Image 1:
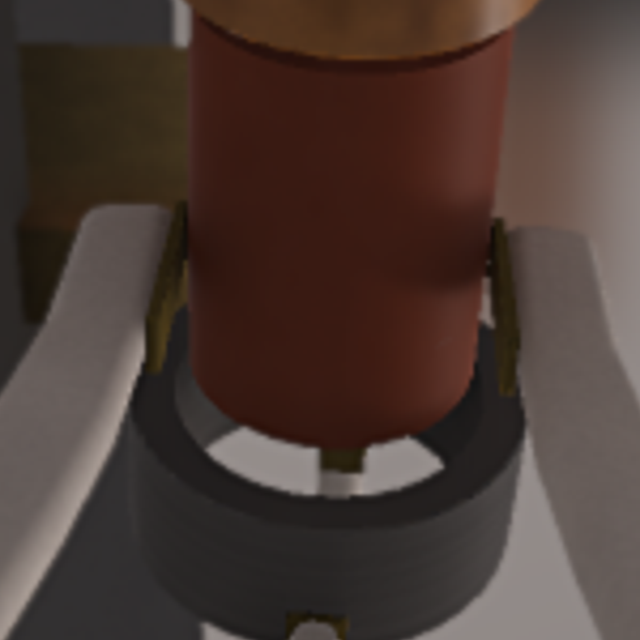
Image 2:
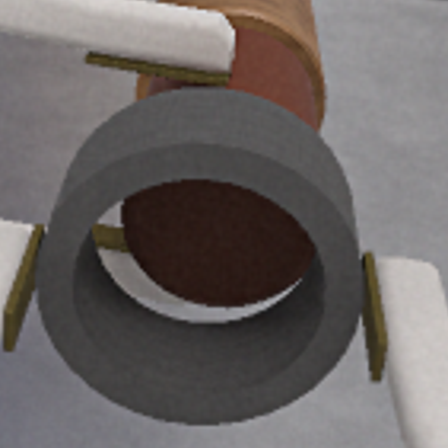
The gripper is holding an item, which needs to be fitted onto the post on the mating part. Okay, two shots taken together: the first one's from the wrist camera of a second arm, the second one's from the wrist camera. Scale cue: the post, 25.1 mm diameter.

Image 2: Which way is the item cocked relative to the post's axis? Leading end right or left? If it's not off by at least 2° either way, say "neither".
neither

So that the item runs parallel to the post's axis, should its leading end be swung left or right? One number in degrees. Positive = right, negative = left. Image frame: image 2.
-0.4
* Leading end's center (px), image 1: [330, 387]
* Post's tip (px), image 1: [330, 368]
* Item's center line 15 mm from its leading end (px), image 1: [321, 504]
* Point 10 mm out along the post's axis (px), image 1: [325, 447]
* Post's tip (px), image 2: [224, 226]
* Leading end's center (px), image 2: [205, 225]
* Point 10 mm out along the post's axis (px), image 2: [222, 268]
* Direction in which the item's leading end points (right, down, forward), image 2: [0.11, -0.25, 0.96]
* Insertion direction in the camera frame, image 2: [0.10, -0.25, 0.96]
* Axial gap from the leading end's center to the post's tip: 0.3 mm
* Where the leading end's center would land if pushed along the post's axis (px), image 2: [205, 224]
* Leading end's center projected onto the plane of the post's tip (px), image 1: [330, 384]
